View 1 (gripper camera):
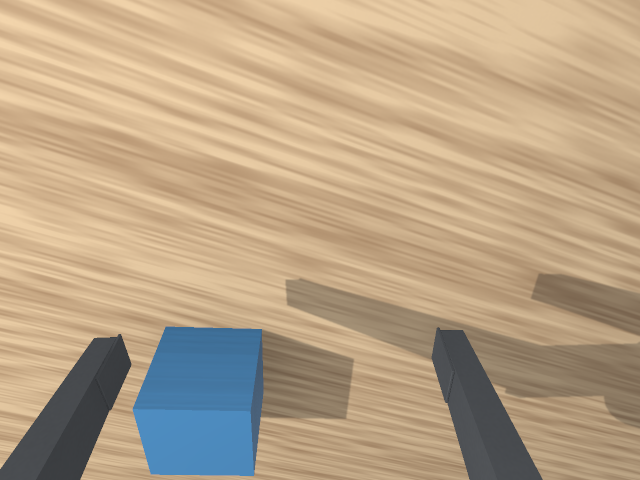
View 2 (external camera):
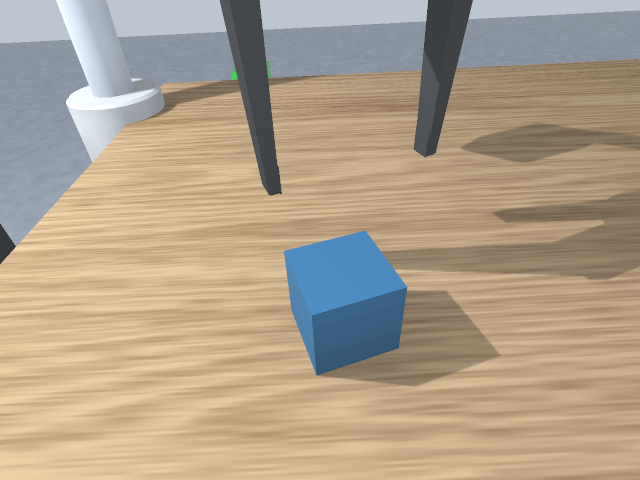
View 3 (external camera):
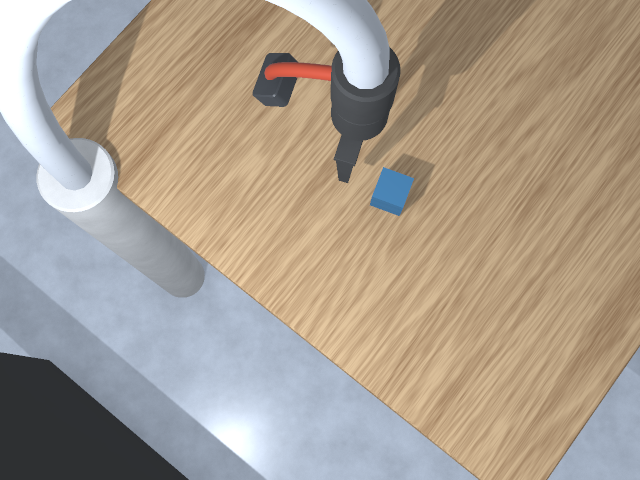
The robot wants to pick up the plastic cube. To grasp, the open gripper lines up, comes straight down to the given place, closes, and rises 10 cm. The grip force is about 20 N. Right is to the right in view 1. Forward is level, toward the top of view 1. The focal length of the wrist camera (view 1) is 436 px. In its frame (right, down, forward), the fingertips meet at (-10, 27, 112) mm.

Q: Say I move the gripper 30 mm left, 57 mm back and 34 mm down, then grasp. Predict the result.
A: It's held firmly, and lifts cleanly.

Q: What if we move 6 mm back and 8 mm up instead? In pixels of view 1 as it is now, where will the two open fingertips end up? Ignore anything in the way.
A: (121, 391) and (437, 384)

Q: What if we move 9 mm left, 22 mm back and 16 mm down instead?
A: (133, 361) and (383, 356)

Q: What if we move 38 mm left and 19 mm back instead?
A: (6, 400) and (289, 393)

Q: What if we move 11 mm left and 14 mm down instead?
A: (104, 312) and (382, 306)

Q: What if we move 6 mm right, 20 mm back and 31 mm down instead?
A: (192, 322) and (422, 317)

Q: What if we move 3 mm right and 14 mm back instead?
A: (150, 384) and (439, 378)

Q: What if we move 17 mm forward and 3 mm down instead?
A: (114, 291) and (440, 285)
